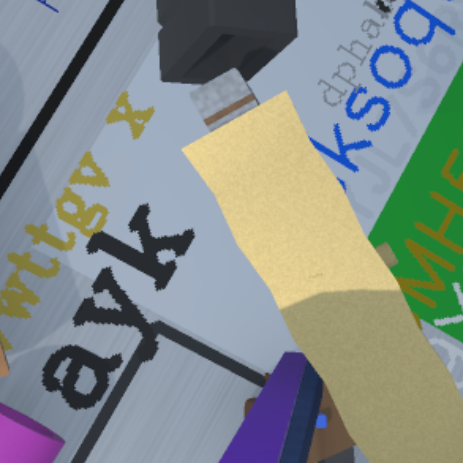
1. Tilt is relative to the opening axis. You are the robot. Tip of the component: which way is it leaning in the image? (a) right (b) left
b
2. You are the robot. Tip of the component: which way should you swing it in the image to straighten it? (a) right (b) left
a
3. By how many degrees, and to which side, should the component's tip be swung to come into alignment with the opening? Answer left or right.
26 degrees, right
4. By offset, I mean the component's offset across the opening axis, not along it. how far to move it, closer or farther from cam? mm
farther, 1.6 mm
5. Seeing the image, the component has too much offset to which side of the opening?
The left
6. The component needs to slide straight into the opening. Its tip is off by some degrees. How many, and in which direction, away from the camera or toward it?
8 degrees, toward the camera.
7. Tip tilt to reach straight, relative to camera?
8° away from the camera.
